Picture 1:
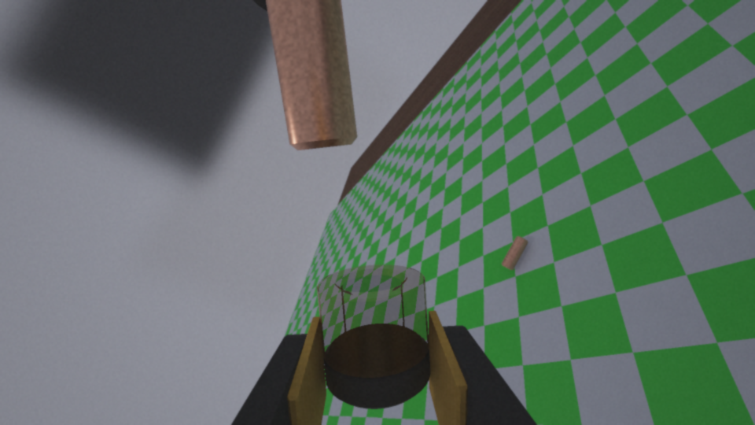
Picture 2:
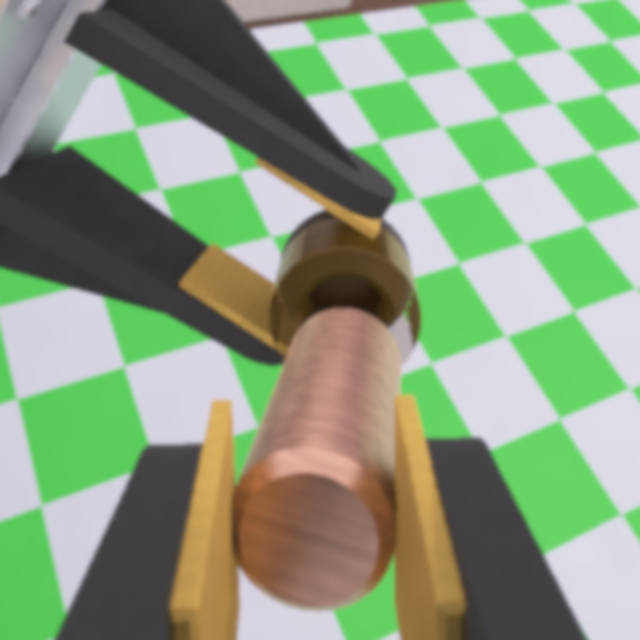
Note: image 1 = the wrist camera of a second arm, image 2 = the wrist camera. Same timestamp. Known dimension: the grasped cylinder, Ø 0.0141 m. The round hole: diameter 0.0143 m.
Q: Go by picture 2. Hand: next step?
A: Tilt the grasped cylinder's back end 4 deg right and 5 deg away from the camera, pivoting on its tip. Shift the grasped cylinder 8.7 mm away from the camera. Then push it straight in.
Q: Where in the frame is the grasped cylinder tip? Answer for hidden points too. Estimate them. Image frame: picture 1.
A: x=325, y=147
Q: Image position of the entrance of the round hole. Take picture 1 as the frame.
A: x=371, y=279
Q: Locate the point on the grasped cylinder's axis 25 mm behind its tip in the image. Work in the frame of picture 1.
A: x=306, y=15
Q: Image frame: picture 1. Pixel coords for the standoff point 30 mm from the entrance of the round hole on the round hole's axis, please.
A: x=361, y=149
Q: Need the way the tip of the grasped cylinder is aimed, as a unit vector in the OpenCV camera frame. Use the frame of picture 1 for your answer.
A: [0.11, 0.97, 0.22]
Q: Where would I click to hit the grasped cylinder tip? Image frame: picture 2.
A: x=345, y=359
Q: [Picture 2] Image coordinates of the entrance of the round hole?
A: x=344, y=320
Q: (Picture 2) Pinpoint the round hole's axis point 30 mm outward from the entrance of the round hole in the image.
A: x=344, y=420
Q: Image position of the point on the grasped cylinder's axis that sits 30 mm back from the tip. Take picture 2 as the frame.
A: x=319, y=486
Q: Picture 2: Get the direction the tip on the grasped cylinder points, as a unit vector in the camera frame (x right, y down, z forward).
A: [0.12, -0.08, 0.99]
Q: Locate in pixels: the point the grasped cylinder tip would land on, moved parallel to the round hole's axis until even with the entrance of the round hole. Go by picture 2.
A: x=345, y=270
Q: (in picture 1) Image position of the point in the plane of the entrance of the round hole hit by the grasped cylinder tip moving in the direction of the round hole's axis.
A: x=337, y=288
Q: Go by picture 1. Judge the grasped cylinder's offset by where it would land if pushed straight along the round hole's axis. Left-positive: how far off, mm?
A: 7.7 mm
